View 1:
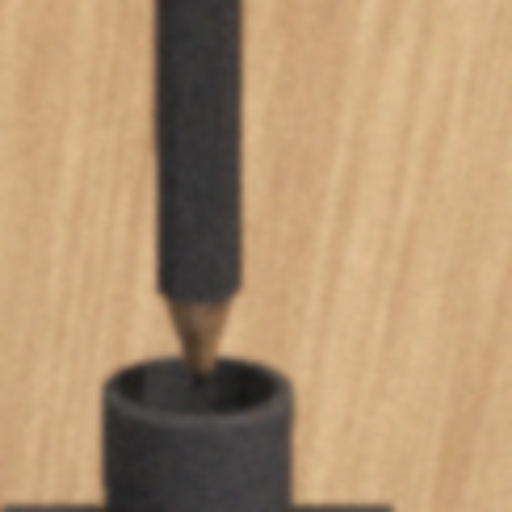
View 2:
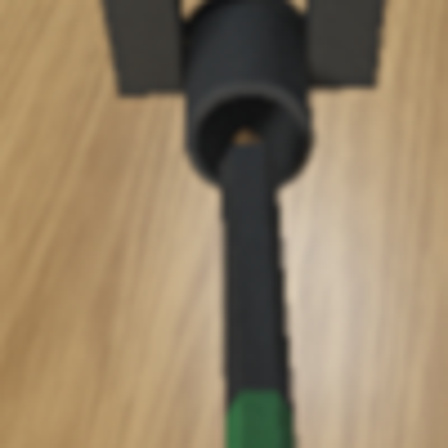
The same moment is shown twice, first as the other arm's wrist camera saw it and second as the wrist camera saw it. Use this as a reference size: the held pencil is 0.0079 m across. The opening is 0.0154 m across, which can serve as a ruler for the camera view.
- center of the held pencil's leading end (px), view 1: (199, 391)
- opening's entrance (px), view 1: (197, 385)
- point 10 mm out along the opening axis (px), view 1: (197, 284)
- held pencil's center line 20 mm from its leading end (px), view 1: (198, 182)
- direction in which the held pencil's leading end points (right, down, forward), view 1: [0.01, 0.95, 0.32]
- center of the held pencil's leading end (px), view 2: (247, 130)
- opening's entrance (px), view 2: (249, 142)
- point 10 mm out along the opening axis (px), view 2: (250, 179)
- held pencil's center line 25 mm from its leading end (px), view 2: (251, 229)
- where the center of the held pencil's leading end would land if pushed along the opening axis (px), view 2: (247, 129)
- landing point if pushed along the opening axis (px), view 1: (199, 393)

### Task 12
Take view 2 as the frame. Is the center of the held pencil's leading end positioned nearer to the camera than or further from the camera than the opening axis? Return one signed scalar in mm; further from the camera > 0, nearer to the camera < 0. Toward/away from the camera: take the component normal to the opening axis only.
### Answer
-2.0

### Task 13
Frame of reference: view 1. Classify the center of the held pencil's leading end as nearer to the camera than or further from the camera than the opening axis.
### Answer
nearer
